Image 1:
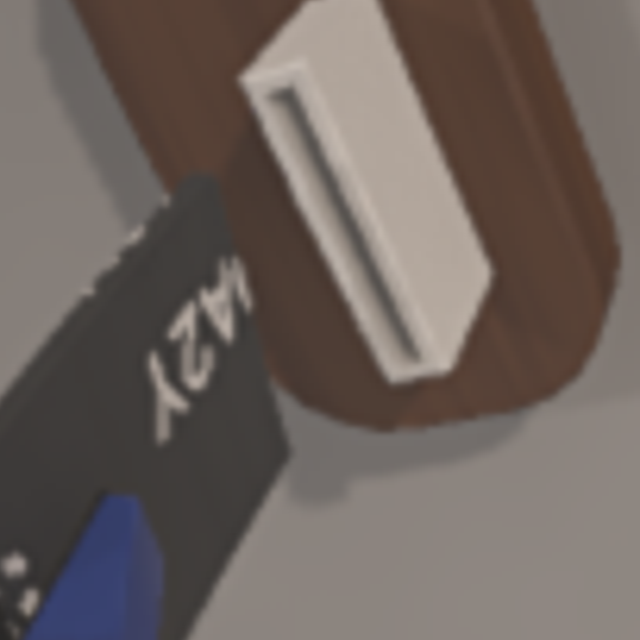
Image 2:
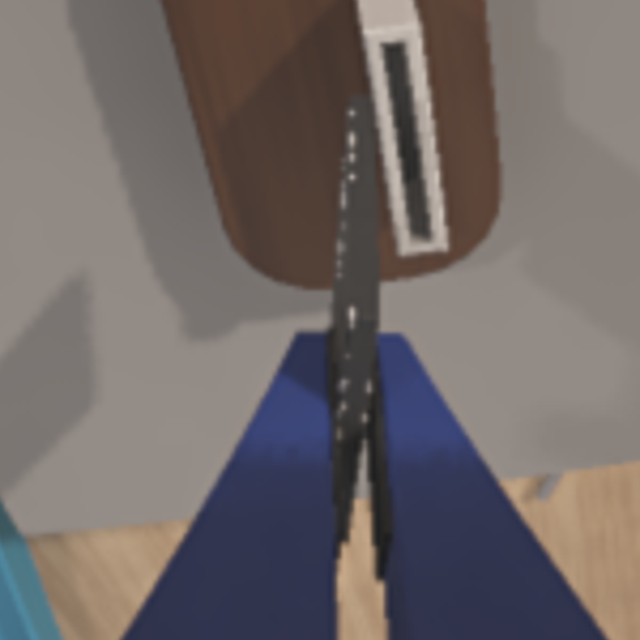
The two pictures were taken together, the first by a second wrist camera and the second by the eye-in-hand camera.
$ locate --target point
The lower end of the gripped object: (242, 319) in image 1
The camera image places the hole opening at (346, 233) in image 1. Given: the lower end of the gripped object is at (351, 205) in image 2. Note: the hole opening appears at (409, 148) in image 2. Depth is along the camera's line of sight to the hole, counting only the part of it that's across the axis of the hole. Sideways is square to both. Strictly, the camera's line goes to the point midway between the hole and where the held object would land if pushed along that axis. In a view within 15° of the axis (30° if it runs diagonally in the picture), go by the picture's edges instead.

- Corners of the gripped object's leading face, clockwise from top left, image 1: (190, 171), (217, 171), (293, 452), (269, 451)
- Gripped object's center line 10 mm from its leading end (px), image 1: (182, 405)
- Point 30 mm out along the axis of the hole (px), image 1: (190, 510)
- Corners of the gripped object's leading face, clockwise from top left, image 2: (349, 94), (372, 96), (351, 303), (331, 301)
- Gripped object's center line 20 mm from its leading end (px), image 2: (350, 338)
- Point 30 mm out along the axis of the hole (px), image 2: (444, 344)
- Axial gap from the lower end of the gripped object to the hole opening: 7.3 mm
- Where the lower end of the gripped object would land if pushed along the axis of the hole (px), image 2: (347, 165)
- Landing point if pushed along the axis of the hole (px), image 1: (278, 263)

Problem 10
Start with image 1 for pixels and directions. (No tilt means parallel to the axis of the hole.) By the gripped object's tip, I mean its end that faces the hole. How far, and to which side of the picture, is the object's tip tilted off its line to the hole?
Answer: 3° to the right

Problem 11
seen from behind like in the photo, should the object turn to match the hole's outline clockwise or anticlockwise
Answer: anticlockwise

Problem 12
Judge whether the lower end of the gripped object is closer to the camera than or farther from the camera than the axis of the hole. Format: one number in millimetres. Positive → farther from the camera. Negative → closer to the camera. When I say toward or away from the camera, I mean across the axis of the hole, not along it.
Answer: 5.7

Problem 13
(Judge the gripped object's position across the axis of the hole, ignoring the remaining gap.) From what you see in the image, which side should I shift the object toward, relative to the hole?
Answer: The right

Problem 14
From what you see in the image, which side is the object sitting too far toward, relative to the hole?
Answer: The left

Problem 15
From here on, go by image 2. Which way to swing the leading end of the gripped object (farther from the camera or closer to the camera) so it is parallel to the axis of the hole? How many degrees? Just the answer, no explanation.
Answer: 2° closer

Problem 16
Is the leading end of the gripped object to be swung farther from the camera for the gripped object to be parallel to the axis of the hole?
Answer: No
